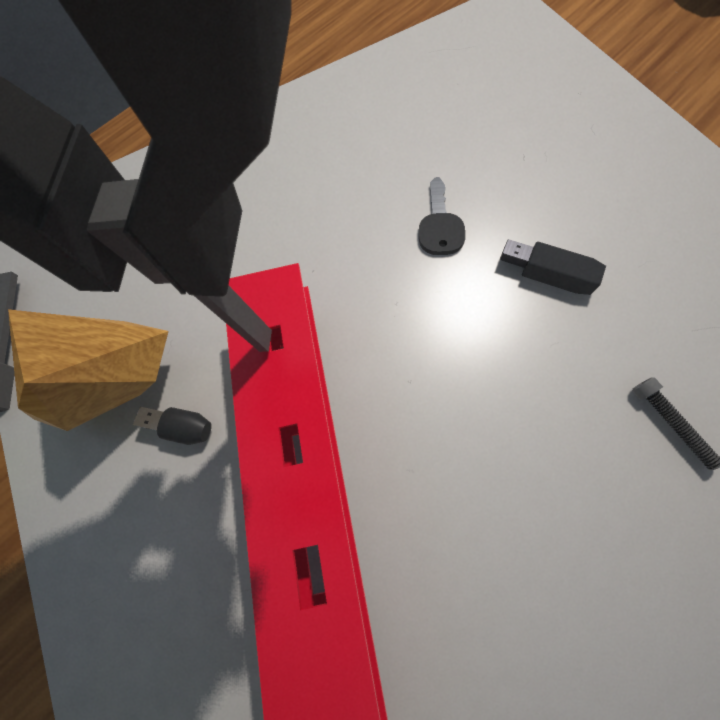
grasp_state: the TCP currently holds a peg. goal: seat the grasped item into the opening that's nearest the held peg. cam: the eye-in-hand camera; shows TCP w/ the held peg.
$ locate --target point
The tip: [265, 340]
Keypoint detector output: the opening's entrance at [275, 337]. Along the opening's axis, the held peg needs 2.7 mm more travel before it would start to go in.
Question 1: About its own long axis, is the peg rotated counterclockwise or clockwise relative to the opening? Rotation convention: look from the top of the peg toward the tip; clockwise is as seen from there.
Clockwise
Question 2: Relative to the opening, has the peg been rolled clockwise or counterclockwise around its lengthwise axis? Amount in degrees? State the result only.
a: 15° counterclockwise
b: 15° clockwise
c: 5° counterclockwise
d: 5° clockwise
b
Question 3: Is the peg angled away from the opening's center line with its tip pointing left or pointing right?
Right
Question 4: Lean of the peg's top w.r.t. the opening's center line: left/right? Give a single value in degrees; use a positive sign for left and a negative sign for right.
6
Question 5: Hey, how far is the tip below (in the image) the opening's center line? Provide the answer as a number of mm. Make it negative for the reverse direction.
2
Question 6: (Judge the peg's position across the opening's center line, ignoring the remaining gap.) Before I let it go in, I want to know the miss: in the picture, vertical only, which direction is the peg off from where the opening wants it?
Down
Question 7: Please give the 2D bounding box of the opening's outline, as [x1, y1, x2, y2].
[267, 325, 283, 351]
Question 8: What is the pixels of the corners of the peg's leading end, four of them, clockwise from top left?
[262, 330], [271, 330], [268, 351], [259, 351]
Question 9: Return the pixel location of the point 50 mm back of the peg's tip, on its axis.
[183, 263]
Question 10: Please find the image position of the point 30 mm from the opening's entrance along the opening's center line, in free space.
[247, 299]
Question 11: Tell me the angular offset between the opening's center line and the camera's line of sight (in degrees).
28°
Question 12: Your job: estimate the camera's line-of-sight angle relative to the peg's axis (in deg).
33°
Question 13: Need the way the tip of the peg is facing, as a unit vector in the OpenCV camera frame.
[0.19, 0.34, 0.92]
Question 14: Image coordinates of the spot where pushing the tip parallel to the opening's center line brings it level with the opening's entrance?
[267, 343]
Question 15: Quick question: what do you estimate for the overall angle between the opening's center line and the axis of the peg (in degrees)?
6°
